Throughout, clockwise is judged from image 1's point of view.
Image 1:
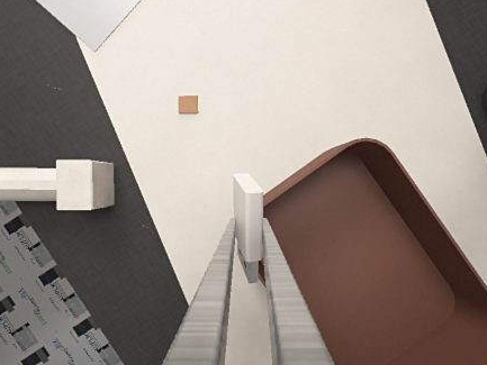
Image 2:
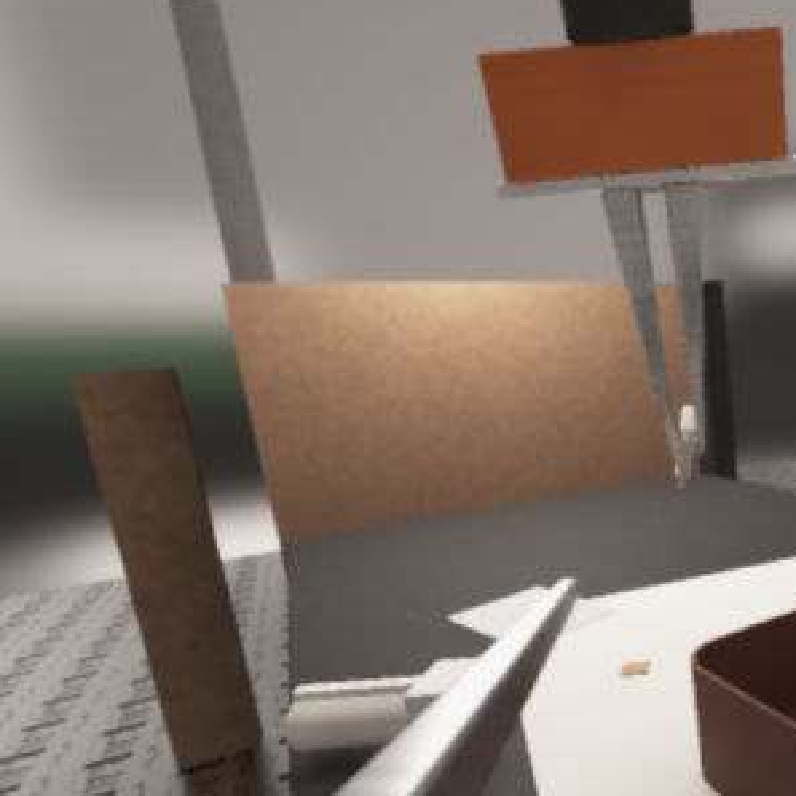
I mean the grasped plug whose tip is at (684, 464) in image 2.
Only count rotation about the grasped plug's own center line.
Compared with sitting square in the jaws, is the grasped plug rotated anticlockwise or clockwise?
Anticlockwise
